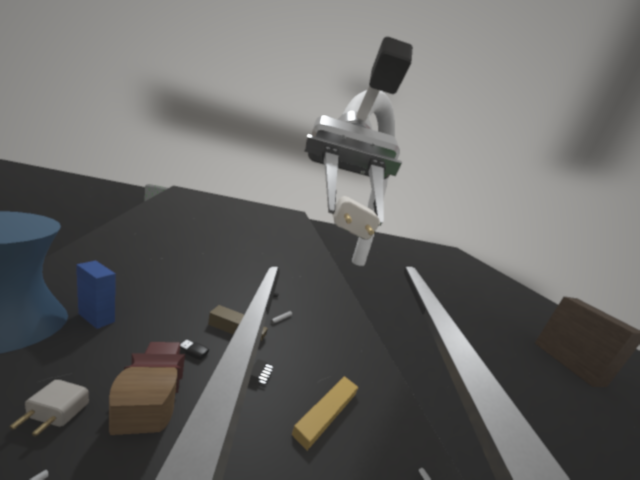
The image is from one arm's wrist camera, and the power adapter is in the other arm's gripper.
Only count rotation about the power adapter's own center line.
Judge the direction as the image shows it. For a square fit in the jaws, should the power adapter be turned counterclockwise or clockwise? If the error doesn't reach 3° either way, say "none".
counterclockwise
